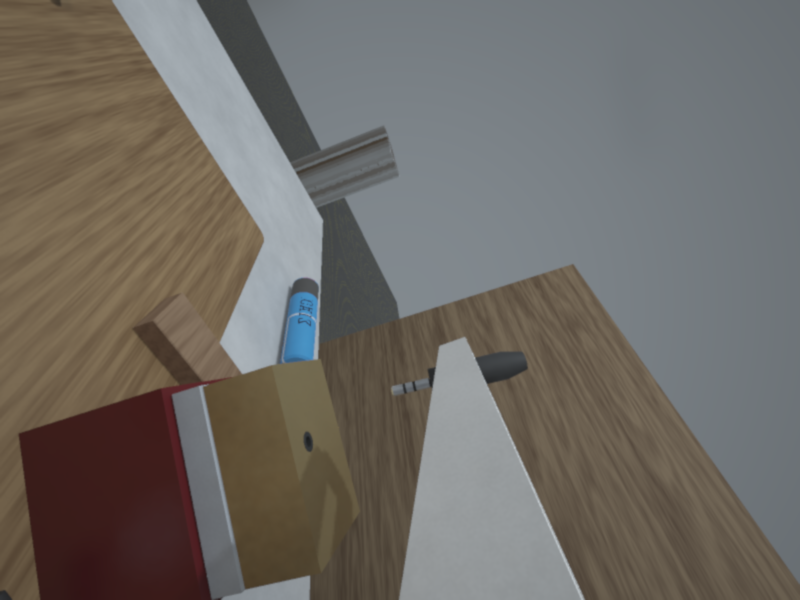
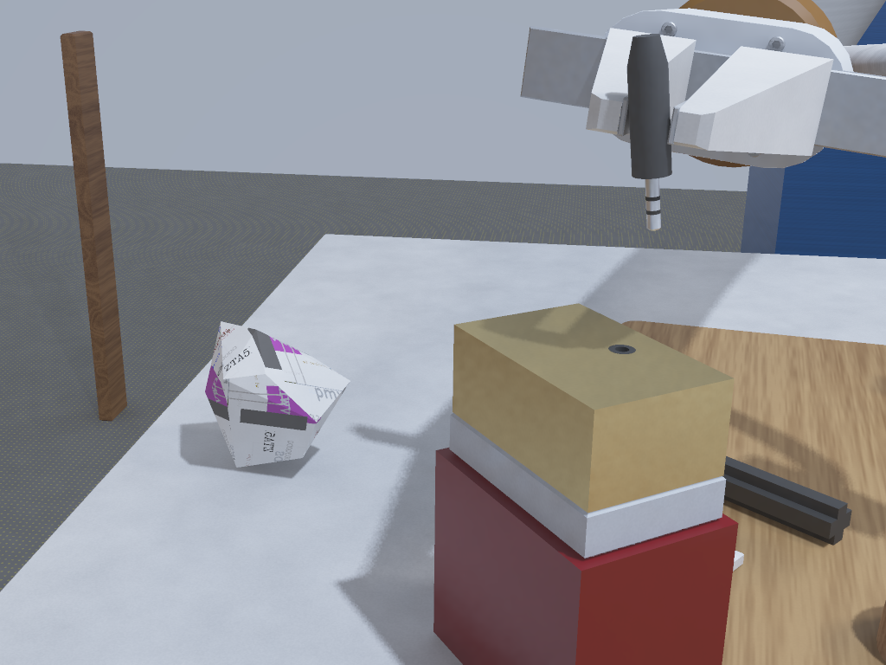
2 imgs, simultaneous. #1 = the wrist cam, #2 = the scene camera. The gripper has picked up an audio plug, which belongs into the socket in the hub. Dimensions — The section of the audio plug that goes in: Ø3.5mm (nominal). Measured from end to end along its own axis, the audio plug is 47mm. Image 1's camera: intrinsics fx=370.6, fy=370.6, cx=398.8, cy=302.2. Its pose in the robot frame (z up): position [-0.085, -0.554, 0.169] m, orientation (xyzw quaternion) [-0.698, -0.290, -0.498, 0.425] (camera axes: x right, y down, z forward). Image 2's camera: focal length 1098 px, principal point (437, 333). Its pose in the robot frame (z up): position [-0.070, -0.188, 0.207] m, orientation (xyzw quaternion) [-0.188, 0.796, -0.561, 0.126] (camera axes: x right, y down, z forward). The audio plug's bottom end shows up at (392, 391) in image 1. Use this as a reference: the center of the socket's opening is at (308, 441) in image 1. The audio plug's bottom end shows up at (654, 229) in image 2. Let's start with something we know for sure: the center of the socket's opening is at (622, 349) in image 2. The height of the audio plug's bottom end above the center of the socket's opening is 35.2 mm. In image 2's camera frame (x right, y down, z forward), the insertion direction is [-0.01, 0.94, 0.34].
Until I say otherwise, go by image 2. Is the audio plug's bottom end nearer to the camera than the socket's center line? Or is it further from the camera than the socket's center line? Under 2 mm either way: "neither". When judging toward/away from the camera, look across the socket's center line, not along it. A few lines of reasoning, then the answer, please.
Image 2: tip at (654, 229), socket at (622, 349)
Image 1: tip at (392, 391), socket at (308, 441)
Let g be the gap along the axis, d the offset away from image 2's camera, and s the offset to the right in image 2
s ≈ 5.8 mm
In image 2 it looks 30.7 mm out along the axis: 0.94 g + 0.35 d = 30.7
In image 1 it looks -8.8 mm across the axis (down is positive): 0.85 d - 0.52 s = -8.8
Solving: g = 35.2 mm, d = -6.8 mm
Answer: nearer
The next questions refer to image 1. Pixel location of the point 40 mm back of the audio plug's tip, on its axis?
(503, 365)
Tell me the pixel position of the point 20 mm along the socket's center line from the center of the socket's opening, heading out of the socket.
(359, 427)
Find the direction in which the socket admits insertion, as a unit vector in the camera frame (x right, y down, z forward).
[-0.94, 0.30, 0.14]
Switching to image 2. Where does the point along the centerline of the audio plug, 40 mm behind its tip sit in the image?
(647, 67)
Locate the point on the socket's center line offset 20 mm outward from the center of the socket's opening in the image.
(627, 278)
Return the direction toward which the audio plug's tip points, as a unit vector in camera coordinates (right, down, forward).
[0.11, 0.94, 0.34]
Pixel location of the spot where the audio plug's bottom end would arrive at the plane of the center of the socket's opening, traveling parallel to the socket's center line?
(643, 360)
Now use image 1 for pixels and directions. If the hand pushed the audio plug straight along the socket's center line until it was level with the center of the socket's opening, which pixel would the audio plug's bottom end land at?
(302, 417)
